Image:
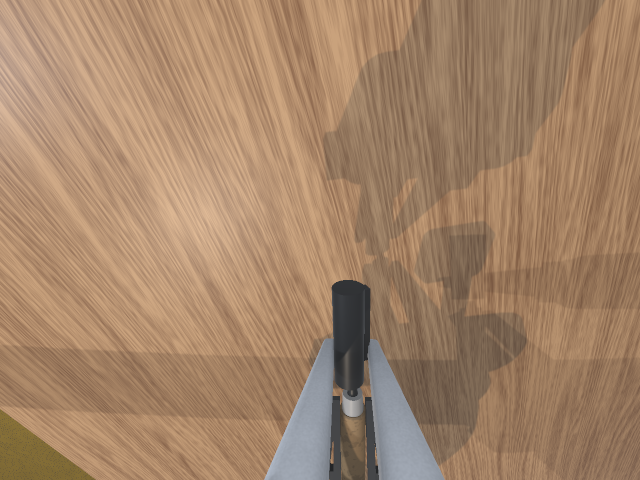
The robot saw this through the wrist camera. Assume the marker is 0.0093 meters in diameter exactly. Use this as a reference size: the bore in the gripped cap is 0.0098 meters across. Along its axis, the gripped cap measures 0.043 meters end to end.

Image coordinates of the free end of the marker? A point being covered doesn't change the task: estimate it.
(352, 382)

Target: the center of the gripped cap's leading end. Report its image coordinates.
(349, 379)

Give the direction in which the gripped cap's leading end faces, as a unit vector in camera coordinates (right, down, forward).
[0.05, 0.94, 0.33]

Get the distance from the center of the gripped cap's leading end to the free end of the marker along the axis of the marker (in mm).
1.5

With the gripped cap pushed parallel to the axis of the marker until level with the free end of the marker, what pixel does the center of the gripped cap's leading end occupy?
(349, 382)

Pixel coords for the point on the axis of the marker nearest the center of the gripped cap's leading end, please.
(352, 379)

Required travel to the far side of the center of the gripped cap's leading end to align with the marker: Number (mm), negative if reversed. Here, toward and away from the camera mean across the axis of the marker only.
0.0

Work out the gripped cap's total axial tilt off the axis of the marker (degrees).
0
